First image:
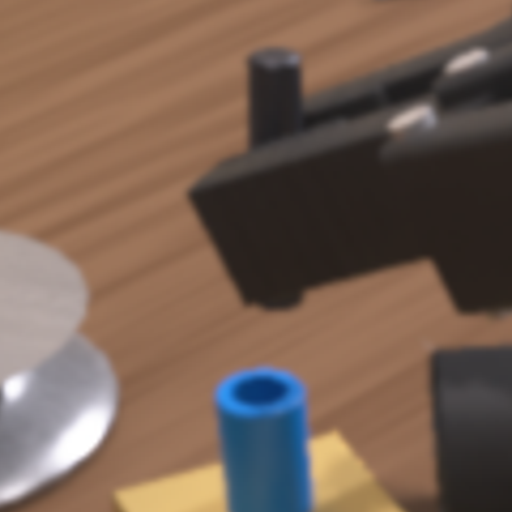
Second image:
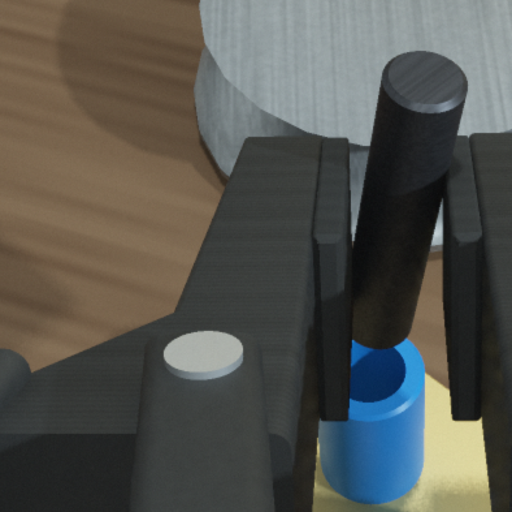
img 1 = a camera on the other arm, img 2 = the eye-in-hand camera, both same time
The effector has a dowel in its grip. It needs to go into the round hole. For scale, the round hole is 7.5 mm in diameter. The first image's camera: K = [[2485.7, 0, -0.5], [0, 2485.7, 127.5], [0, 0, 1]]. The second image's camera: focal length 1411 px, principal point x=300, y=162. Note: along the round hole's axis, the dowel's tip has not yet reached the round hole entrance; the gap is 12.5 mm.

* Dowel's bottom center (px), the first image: x=277, y=303
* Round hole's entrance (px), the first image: x=259, y=390
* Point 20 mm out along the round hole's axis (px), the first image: x=245, y=248
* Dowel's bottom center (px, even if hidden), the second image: x=376, y=322
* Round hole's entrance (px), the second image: x=368, y=370
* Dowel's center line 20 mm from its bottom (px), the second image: x=404, y=179
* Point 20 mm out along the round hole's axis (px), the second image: x=362, y=244
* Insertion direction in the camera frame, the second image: [0.06, 0.67, 0.74]
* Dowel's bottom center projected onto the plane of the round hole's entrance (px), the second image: x=378, y=396
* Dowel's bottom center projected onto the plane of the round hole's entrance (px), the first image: x=285, y=391

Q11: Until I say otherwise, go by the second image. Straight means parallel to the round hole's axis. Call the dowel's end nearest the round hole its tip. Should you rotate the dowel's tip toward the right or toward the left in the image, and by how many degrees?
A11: Toward the right, 7.9°

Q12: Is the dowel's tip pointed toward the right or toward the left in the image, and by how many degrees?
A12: Toward the left, 7.9°

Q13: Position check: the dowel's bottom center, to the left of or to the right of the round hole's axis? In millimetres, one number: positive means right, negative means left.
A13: 1

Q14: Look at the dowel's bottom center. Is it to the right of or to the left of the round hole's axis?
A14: Right

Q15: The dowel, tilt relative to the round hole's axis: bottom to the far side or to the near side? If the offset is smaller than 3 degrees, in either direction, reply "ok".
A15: ok

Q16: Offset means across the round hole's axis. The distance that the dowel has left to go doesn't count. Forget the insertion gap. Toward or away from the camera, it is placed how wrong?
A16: Too much toward the camera

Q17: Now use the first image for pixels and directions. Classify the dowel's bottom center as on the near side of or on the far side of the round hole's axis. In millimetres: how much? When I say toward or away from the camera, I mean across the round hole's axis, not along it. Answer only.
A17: 1 mm to the near side

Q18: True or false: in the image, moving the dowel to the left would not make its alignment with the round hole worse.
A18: True

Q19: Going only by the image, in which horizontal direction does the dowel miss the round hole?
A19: Rightward
